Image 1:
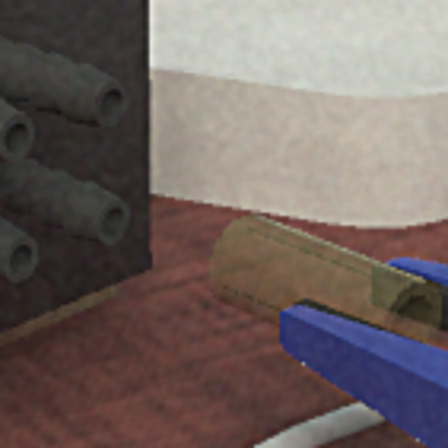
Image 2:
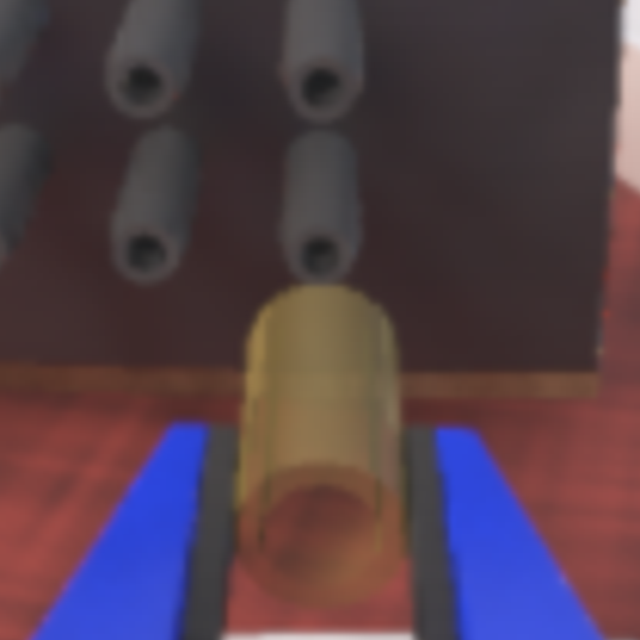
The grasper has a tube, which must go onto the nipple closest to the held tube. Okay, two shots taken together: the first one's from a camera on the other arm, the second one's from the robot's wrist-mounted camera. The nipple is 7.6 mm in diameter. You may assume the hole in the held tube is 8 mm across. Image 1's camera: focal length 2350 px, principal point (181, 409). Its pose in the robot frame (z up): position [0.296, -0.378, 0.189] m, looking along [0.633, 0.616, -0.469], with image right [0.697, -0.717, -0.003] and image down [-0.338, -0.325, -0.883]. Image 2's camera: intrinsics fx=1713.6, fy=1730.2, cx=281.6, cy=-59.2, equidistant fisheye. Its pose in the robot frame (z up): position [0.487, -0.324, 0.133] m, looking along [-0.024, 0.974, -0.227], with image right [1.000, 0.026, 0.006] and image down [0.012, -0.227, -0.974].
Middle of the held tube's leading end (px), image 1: (239, 258)
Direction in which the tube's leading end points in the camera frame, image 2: [0.03, -0.24, 0.97]
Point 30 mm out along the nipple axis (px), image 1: (289, 291)
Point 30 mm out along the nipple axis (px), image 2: (317, 418)
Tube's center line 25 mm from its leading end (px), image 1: (399, 323)
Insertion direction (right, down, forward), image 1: [-0.72, -0.32, 0.62]
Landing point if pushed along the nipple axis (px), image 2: (323, 241)
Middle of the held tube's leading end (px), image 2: (322, 348)
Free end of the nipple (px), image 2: (319, 256)
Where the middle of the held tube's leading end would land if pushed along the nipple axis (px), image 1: (115, 210)
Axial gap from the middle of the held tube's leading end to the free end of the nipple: 21.5 mm
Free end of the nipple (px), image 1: (113, 222)
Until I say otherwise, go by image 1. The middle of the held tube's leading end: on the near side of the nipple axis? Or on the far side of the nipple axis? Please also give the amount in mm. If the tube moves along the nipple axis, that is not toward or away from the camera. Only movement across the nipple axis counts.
Near side, 0.5 mm
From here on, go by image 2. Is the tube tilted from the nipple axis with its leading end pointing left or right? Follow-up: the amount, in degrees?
0°
